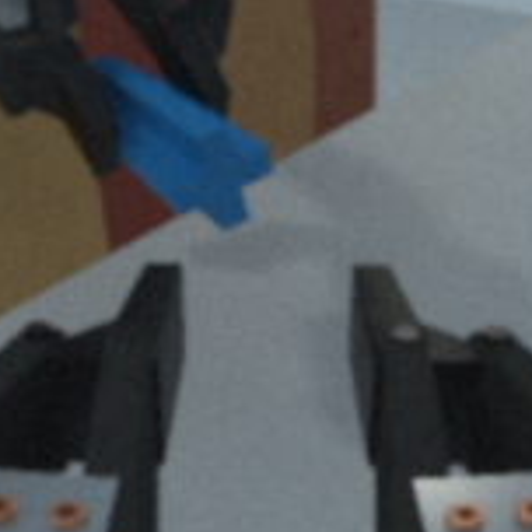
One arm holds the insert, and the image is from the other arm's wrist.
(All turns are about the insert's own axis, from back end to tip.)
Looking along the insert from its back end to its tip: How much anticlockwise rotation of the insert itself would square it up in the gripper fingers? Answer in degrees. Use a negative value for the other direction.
7

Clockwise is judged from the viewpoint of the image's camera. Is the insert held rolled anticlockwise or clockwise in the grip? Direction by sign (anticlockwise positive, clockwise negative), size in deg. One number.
7
